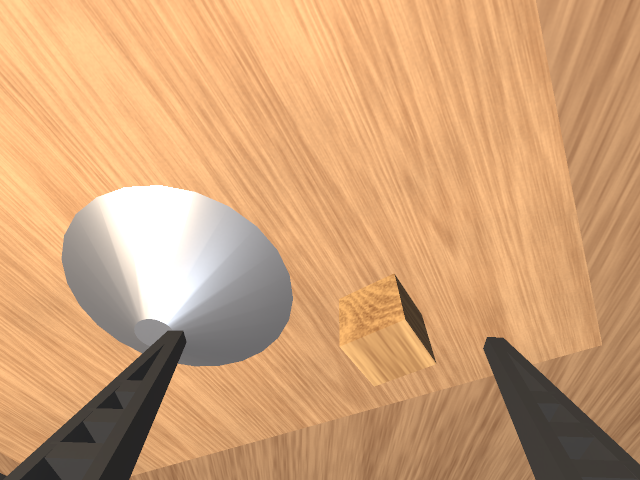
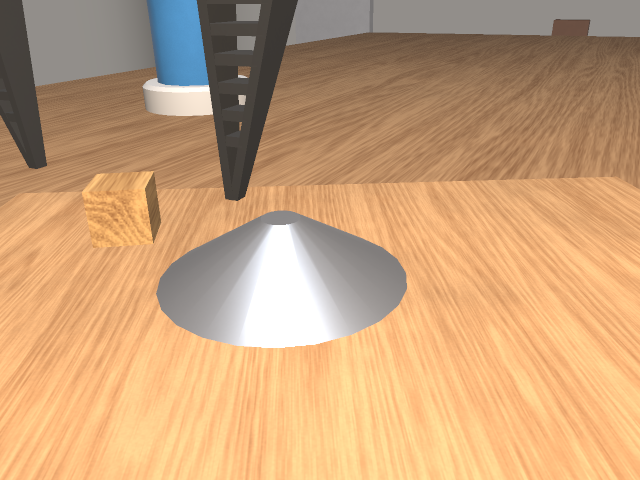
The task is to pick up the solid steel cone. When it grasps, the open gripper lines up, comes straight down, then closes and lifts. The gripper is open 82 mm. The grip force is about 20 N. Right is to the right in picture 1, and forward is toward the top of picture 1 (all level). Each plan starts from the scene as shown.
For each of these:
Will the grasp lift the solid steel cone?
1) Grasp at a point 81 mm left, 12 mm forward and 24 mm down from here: No.
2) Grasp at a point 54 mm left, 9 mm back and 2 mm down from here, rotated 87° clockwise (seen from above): No.
